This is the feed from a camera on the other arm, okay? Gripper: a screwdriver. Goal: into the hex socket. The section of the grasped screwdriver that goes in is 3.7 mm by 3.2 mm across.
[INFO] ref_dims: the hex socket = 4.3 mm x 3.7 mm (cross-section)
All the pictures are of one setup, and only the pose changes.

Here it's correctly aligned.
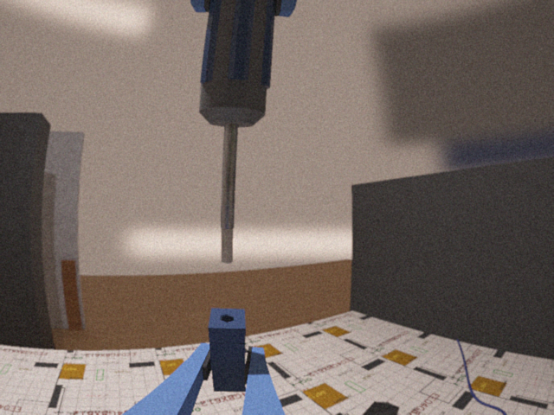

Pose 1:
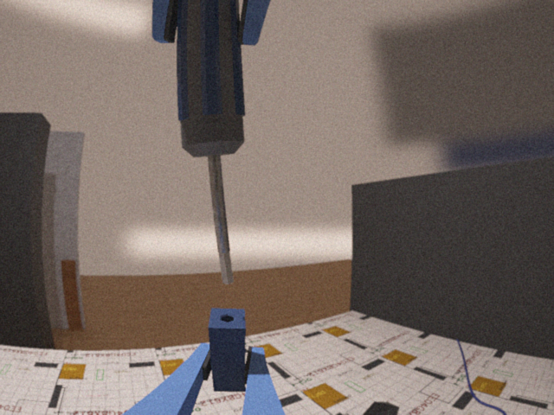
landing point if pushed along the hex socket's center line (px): [228, 312]

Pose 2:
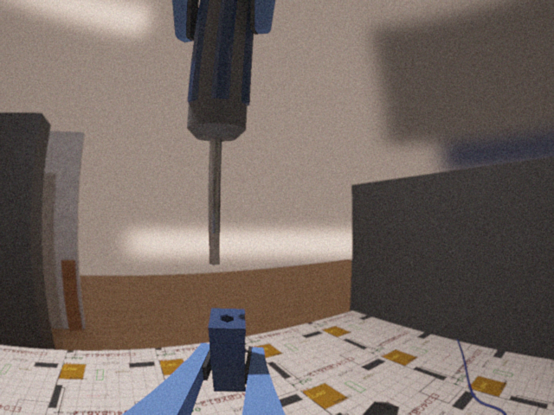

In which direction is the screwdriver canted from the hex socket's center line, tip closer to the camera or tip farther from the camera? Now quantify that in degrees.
3.5° closer
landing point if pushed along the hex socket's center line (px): [215, 307]

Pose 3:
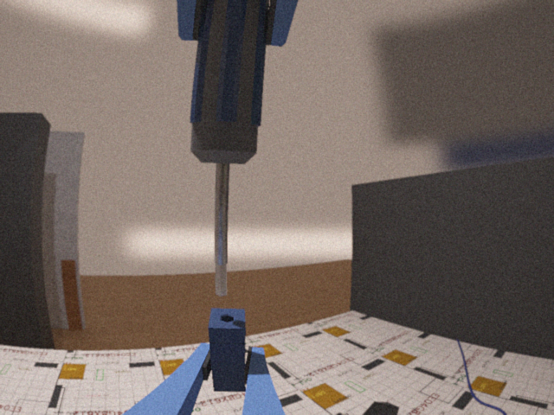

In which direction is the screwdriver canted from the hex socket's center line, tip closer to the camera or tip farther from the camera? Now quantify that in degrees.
0.0°
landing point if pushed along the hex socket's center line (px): [221, 317]

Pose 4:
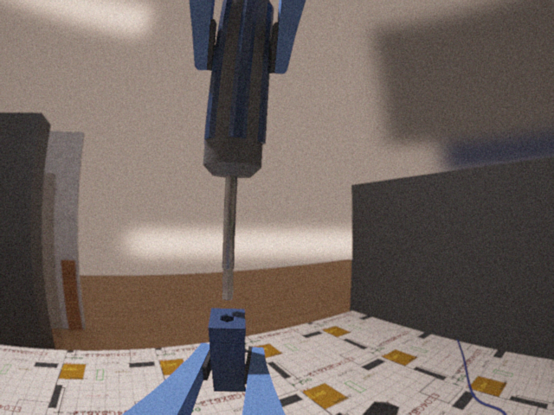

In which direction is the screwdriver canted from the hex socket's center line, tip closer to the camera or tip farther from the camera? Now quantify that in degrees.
8.0° closer
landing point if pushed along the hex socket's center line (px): [227, 311]

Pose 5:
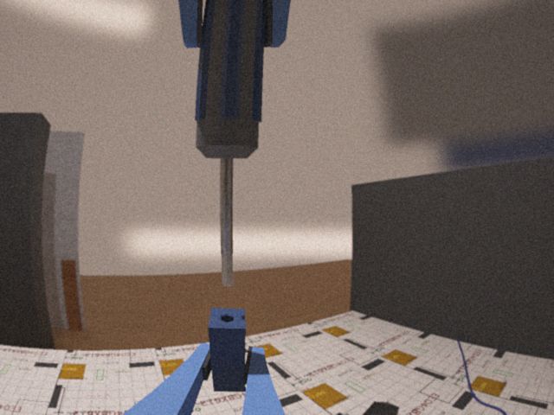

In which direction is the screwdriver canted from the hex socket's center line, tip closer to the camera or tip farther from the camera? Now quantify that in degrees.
1.2° closer
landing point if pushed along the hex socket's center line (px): [228, 311]
